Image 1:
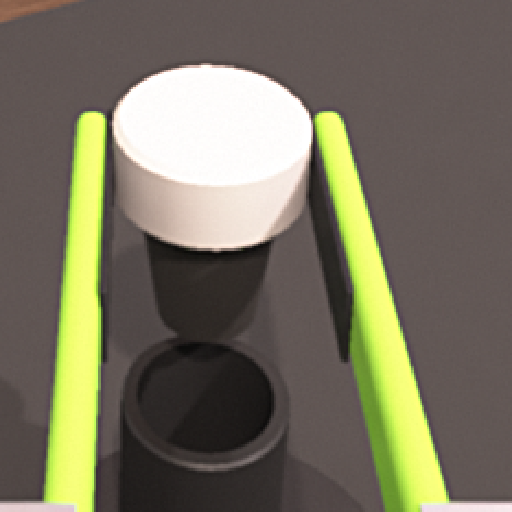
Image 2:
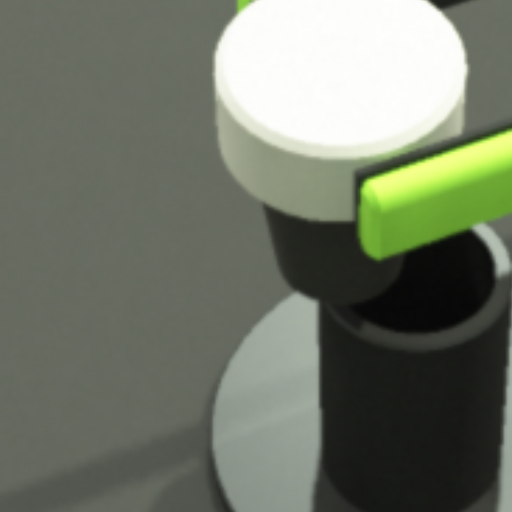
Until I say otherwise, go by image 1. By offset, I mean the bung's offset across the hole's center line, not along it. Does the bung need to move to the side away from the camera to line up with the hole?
No
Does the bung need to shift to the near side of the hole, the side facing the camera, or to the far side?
near
